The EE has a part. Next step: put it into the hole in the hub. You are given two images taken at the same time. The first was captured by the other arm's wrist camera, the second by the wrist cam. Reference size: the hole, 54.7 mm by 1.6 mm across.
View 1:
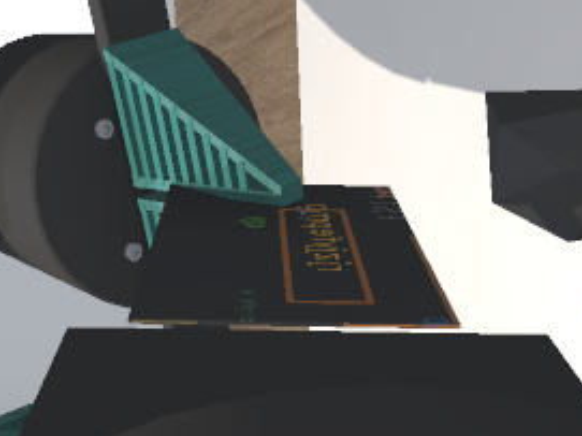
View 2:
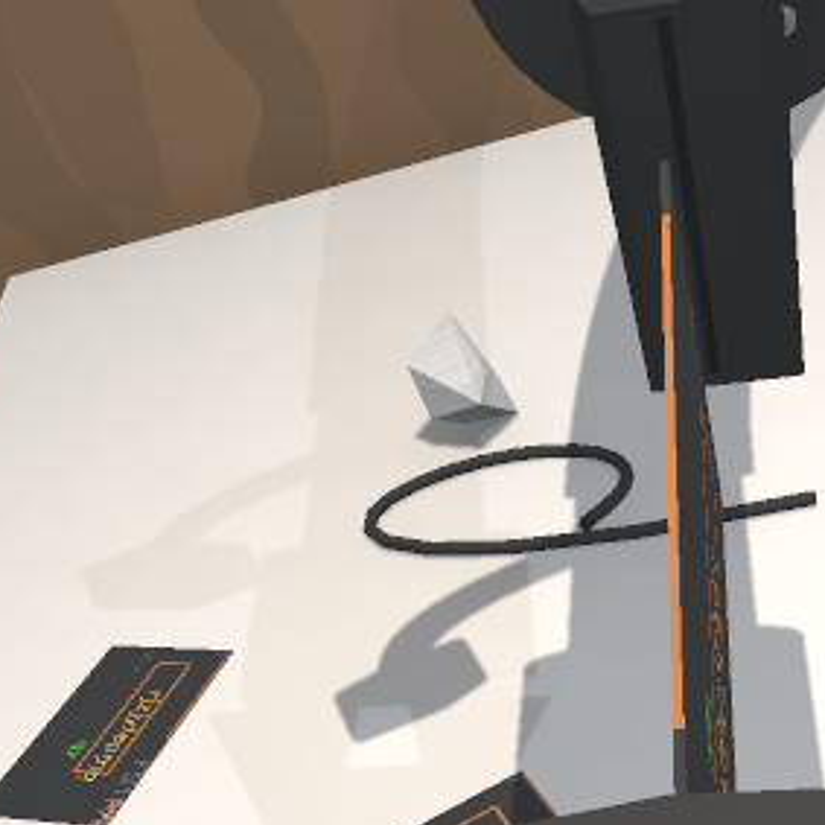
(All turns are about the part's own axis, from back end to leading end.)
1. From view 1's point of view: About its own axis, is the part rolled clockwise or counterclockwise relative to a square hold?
clockwise
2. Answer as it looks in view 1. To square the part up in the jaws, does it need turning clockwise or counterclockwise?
counterclockwise
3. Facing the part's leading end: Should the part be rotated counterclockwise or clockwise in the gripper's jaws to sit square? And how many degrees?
counterclockwise, 10 degrees
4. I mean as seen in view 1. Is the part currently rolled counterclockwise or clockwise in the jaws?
clockwise
